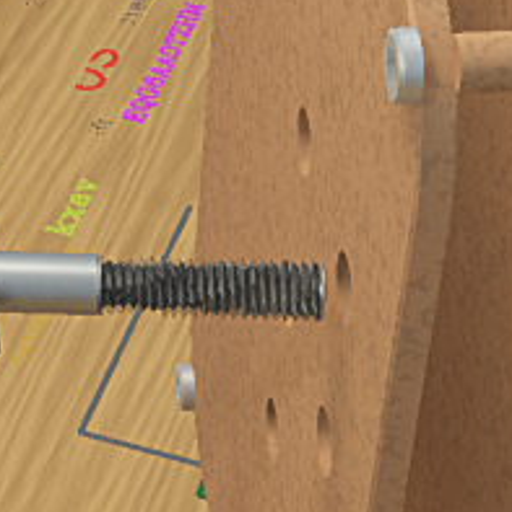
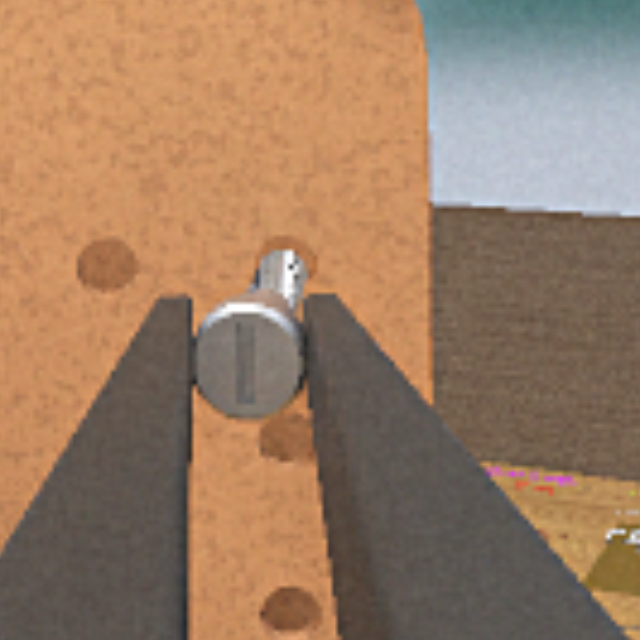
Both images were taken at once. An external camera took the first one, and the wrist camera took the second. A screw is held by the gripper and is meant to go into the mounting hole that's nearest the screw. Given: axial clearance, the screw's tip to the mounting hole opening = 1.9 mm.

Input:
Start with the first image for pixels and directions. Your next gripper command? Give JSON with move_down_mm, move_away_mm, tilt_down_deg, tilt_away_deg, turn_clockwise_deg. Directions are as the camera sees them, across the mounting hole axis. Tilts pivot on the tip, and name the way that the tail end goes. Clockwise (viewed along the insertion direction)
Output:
{"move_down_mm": -0.2, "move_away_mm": -0.7, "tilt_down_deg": 6, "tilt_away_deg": -5, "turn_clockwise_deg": 0}

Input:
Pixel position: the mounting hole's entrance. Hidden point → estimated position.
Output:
[344, 288]

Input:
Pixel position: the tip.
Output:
[323, 291]

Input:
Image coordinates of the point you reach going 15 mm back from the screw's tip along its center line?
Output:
[164, 286]

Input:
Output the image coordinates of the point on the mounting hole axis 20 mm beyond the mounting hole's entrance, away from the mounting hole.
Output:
[133, 302]

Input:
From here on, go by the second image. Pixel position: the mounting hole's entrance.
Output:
[285, 264]

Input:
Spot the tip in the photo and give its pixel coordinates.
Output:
[282, 273]

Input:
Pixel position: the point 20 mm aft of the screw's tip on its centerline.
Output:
[267, 313]

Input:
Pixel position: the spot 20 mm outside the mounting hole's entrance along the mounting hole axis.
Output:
[294, 304]

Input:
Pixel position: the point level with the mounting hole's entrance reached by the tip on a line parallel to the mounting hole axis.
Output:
[282, 269]

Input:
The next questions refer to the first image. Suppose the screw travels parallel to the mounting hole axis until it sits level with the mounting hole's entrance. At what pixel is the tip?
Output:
[342, 290]
